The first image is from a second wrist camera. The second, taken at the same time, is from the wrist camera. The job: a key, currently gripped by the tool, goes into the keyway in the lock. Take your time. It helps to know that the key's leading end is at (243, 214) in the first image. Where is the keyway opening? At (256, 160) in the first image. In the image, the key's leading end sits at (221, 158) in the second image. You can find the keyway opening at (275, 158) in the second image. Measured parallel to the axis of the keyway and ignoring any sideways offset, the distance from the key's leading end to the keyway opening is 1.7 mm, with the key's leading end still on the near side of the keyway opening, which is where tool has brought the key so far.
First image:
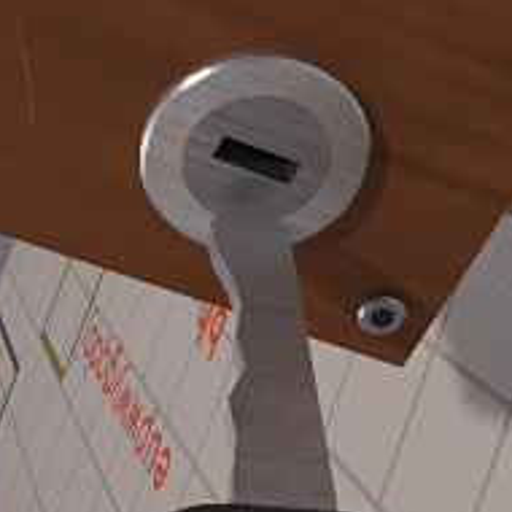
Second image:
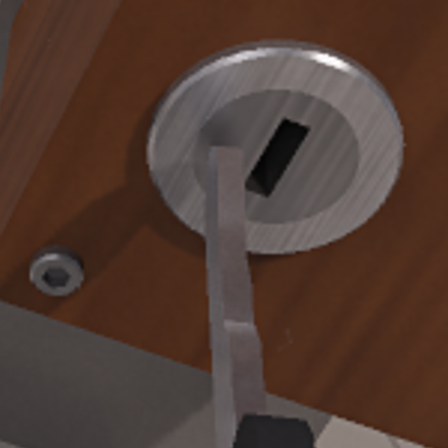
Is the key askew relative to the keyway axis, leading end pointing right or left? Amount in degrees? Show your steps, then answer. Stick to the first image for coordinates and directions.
Leading end at (243, 214)
20 mm back along its center line: (264, 380)
If it were straight, that would be at (273, 380)
The difference has a component of 9.0 px left
At about 13.79 px/mm, that's 9.0 / 13.79 = 0.7 mm
Its back end leans asin(0.7 / 20) = 2° that way, so its leading end points right
Final answer: 2° right
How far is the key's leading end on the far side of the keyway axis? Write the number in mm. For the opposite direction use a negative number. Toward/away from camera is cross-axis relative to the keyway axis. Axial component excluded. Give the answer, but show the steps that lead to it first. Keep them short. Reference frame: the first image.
The first image: leading end at (243, 214), keyway at (256, 160)
The second image: leading end at (221, 158), keyway at (275, 158)
Let g be the gap along the axis, d the offset away from the first image's camera, and s the offset to the right in the first image
s ≈ -2.0 mm
In the first image it looks 4.2 mm out along the axis: 0.57 g + 0.82 d + 0.01 s = 4.2
In the second image it looks -4.1 mm across the axis (right is positive): -1.0 d + 0.07 s = -4.1
Solving: g = 1.7 mm, d = 4.0 mm
Final answer: +4.0
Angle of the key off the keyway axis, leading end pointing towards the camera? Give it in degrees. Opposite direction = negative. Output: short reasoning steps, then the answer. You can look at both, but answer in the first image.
If it were straight, the key would be seen about 37° from end-on
It's seen about 36° from end-on
Its back end leans 37 - 36 = 1° towards the camera, so its leading end points away from the camera
Final answer: -1
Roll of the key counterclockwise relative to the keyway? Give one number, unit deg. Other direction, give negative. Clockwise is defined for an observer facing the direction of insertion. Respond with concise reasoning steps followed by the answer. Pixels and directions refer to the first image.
Across its leading end, its midline runs from (230, 213) to (255, 215)
Matched to the keyway, that would run from (232, 210) to (254, 218)
So it's rolled about 17° counterclockwise
Final answer: +17
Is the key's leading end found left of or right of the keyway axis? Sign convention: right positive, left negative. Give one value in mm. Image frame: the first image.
-2.0
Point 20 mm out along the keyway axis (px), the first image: (289, 316)
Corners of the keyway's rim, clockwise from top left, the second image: (283, 117), (311, 127), (268, 197), (241, 187)
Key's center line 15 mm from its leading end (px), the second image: (231, 290)
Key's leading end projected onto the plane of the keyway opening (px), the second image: (220, 145)
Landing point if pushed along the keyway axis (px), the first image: (240, 202)
